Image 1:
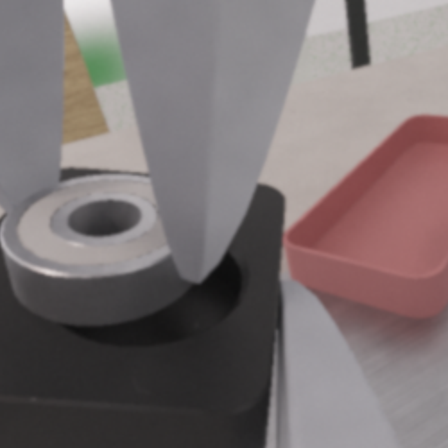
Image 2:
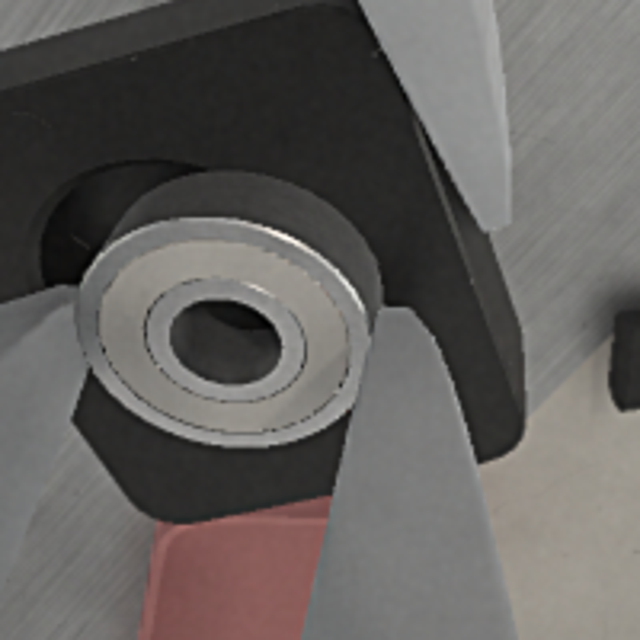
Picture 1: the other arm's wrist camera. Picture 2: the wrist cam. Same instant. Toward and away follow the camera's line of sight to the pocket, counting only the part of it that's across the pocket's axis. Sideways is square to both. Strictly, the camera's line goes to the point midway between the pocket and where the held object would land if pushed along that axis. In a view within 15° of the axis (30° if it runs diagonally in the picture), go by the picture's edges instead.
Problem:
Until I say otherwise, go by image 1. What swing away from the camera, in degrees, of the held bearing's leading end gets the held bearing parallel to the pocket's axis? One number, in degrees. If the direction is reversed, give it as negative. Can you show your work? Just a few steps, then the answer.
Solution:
Leading end at (111, 263)
10 mm back along its center line: (104, 211)
If it were straight, that would be at (104, 211)
The difference has a component of 0.0 px nearer to the camera
At about 3.34 px/mm, that's 0.0 / 3.34 = 0.0 mm
Its back end leans asin(0.0 / 10) = 0° that way
Answer: 0
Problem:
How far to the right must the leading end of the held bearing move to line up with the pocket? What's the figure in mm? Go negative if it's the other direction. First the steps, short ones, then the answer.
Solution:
Leading end at (111, 263), pocket at (151, 274)
Gap along the axis ≈ 0.1 mm
Pushed straight in, it lands at (111, 263)
Its miss has a component of 39.2 px to the left
Scale that way ≈ 6.44 px/mm
Offset = 39.2 / 6.44 = 6.1 mm
Answer: 6.1
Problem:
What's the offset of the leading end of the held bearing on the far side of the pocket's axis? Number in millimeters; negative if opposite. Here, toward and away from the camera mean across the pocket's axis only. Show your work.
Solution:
Image 1: leading end at (111, 263), pocket at (151, 274)
Image 2: leading end at (246, 289), pocket at (177, 290)
Let g be the gap along the axis, d the offset away from image 1's camera, and s the offset to the right in image 1
s ≈ -6.1 mm
In image 1 it looks 2.5 mm out along the axis: 0.79 g + 0.62 d + 0.03 s = 2.5
In image 2 it looks 6.3 mm across the axis (right is positive): 0.91 d - 0.42 s = 6.3
Solving: g = 0.2 mm, d = 4.1 mm
Answer: 4.1
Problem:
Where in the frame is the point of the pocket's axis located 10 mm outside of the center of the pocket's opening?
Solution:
(147, 223)
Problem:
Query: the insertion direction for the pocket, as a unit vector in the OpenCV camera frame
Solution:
[-0.09, 0.85, 0.52]
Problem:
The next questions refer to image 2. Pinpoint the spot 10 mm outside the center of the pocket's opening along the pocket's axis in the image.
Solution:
(148, 350)
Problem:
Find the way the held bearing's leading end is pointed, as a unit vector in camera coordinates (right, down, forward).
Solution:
[-0.02, -0.53, 0.85]
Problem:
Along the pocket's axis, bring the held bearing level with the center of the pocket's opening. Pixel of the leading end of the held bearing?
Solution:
(246, 289)
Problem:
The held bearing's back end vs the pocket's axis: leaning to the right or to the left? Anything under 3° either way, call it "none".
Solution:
none
